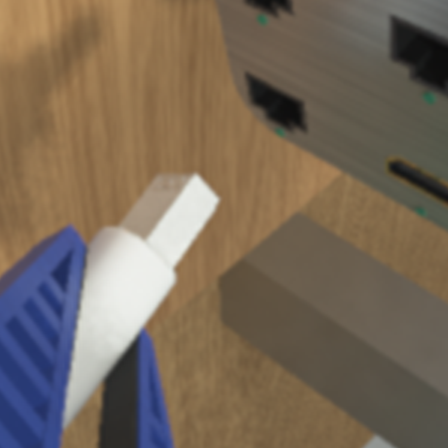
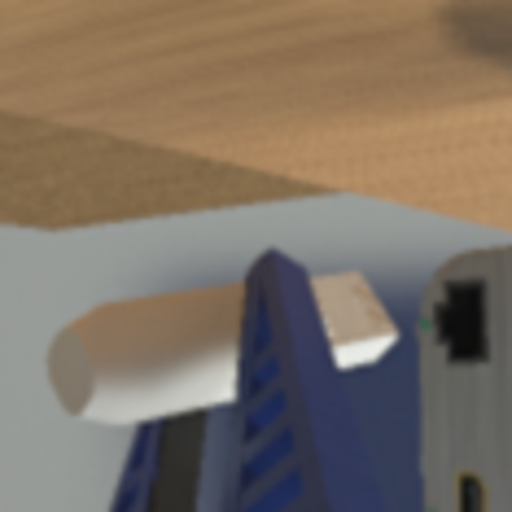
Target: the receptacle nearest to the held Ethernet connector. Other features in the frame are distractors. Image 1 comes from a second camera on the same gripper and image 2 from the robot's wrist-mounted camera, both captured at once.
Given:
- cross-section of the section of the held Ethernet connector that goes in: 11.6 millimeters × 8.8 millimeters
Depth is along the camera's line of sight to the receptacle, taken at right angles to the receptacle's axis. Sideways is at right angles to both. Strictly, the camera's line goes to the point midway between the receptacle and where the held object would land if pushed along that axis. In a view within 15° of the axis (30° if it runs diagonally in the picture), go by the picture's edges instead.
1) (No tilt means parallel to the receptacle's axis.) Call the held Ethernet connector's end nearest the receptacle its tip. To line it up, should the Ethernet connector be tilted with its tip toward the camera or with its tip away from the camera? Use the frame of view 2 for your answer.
Tilt it 2° with its tip away from the camera.

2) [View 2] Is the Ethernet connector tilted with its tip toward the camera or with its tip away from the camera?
It's tilted 2° with its tip toward the camera.

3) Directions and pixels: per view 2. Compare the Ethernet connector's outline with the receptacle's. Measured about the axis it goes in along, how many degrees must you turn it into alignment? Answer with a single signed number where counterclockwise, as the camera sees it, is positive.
-33 degrees

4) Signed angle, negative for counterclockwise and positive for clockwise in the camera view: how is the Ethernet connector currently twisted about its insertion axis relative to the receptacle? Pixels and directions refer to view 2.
-33°

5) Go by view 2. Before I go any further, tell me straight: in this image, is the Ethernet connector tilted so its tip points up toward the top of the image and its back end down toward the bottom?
Yes
